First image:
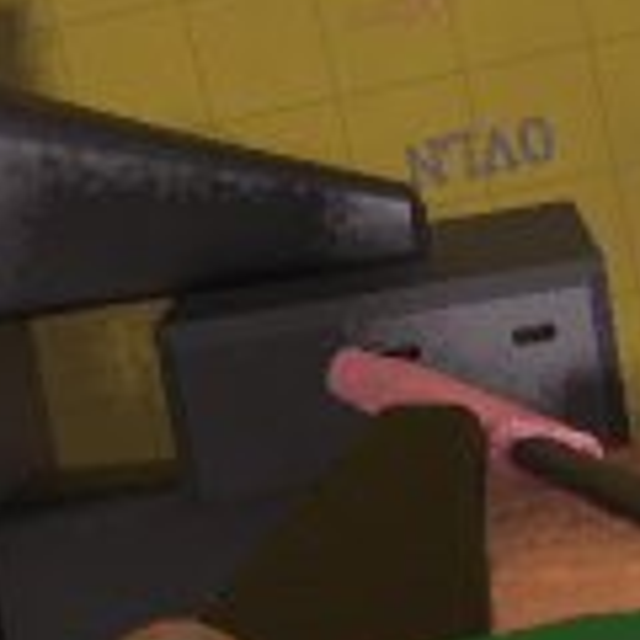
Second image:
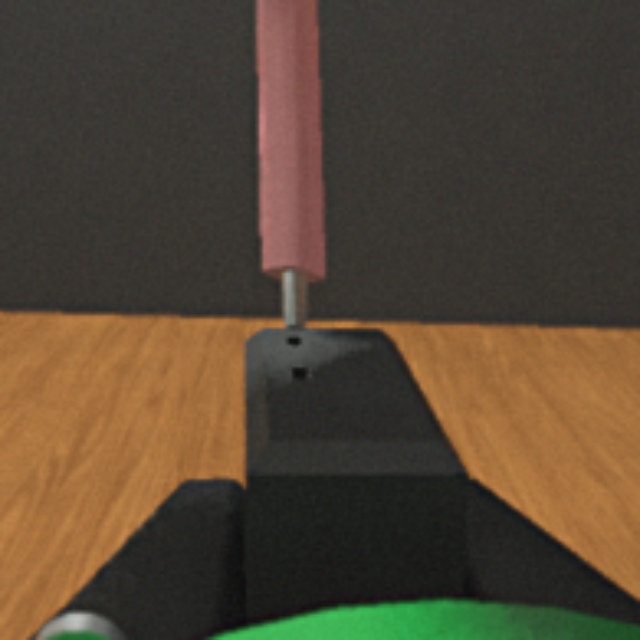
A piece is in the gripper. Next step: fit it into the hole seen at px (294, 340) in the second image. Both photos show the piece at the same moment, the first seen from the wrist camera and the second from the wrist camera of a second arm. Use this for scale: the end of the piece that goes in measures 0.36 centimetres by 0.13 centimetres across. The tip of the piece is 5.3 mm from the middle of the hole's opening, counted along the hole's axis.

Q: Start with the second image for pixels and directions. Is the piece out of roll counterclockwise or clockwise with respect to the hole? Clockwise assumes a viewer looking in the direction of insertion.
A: Clockwise

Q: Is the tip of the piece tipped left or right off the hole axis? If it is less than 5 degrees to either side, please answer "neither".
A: neither

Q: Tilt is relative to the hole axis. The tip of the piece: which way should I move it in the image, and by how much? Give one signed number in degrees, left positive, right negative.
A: 2°
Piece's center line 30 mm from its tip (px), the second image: (288,22)
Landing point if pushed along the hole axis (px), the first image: (357,355)
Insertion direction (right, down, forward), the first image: [-0.01, -0.12, 0.99]

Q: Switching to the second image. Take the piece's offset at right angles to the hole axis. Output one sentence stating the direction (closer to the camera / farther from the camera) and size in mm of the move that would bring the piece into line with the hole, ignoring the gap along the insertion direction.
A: Move it 15.3 mm farther from the camera.
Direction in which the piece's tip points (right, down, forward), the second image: [0.02, 0.98, -0.18]
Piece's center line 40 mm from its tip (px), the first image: (575,471)
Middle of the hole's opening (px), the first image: (533,334)
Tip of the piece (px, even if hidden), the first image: (354,370)
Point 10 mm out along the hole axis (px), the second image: (294,248)
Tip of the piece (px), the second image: (295,328)

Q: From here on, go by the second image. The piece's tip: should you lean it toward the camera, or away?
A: away

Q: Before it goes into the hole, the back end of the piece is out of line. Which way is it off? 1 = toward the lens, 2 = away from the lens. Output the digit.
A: 2

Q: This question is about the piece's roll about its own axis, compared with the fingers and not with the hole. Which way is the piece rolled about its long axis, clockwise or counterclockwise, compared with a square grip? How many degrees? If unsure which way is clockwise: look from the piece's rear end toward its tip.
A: Can't tell exactly from this view: probably between 28 degrees clockwise and 2 degrees counterclockwise. I'd look again from closer, or from another side.
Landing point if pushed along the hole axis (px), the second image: (295,383)
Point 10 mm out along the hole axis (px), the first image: (541,362)

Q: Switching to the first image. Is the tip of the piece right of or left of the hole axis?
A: Left

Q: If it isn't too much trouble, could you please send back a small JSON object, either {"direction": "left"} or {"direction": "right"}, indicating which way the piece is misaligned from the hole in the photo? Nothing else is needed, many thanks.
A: {"direction": "left"}
